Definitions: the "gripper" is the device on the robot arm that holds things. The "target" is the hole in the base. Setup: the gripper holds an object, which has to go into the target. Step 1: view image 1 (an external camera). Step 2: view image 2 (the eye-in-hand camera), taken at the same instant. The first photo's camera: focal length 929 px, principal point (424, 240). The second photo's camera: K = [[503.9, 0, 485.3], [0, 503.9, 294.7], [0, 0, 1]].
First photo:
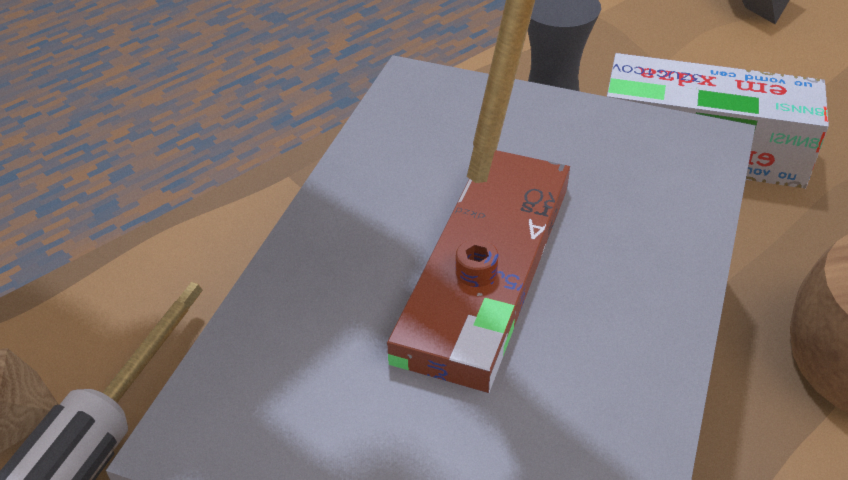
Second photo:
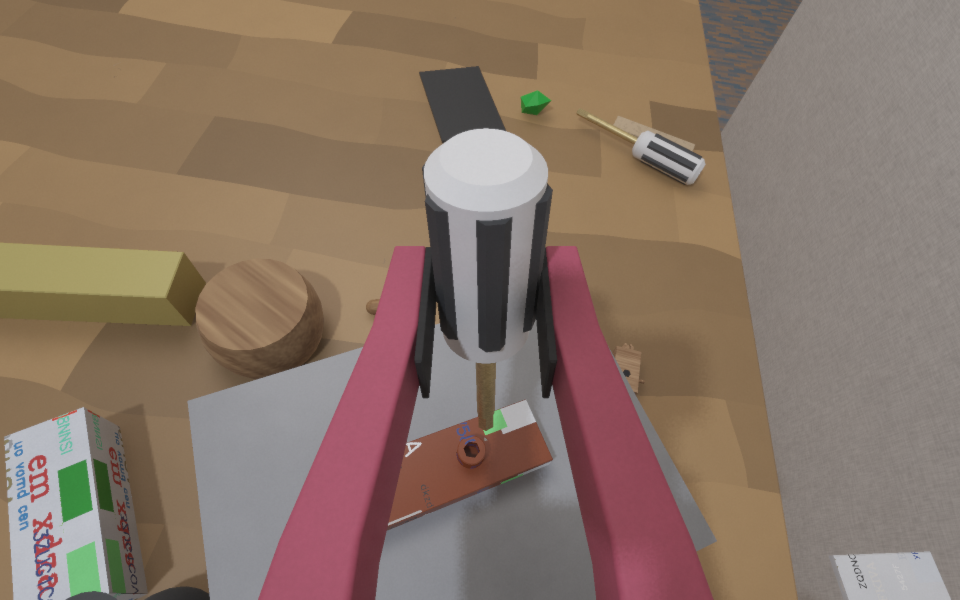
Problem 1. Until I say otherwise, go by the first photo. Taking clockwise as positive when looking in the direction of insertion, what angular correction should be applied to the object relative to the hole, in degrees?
-22.1°
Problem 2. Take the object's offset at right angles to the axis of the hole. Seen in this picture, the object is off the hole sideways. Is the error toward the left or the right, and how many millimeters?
Toward the left, 0.6 mm
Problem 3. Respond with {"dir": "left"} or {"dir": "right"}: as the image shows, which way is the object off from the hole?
{"dir": "left"}
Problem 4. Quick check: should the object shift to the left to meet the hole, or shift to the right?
It should shift to the right.
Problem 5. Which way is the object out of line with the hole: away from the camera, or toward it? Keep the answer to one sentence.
It is out of line toward the camera.
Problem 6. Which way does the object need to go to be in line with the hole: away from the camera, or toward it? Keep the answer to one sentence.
It needs to go away from the camera.
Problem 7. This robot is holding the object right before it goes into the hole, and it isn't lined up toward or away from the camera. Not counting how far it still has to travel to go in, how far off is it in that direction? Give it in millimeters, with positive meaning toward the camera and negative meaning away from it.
+3.3 mm
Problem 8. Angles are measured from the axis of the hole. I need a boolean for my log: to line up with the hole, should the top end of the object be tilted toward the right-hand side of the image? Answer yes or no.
no
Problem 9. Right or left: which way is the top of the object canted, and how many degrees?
Right, 8.9 degrees
